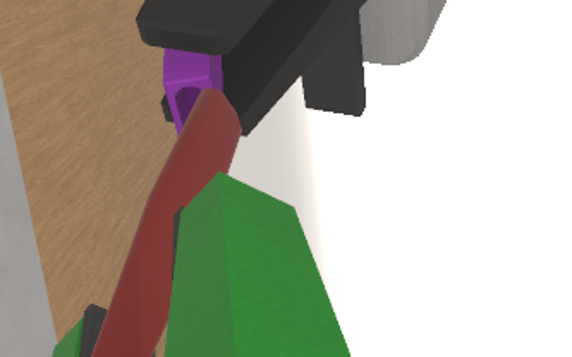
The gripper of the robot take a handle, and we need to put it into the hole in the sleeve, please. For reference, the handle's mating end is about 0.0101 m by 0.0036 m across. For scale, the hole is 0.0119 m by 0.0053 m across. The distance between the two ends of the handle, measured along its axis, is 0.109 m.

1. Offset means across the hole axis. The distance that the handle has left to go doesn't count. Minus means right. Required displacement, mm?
5 mm
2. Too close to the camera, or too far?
Too close.
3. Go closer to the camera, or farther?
Farther.
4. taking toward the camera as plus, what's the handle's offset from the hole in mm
+3 mm
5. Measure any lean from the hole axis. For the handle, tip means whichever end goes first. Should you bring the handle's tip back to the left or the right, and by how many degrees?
The left, 10°
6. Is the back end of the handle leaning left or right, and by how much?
Left, 10°
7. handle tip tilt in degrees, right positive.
10
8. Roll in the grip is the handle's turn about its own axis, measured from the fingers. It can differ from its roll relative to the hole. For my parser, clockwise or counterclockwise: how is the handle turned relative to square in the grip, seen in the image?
clockwise
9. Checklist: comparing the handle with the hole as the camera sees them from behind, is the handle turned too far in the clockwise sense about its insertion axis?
No
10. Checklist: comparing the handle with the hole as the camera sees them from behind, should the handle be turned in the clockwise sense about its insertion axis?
Yes
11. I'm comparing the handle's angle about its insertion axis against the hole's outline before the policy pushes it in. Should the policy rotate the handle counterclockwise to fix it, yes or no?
No.
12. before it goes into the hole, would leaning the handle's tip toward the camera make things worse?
no
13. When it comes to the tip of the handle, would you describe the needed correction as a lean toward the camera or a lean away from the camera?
Toward
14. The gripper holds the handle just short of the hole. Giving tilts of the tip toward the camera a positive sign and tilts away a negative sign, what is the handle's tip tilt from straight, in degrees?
-19°
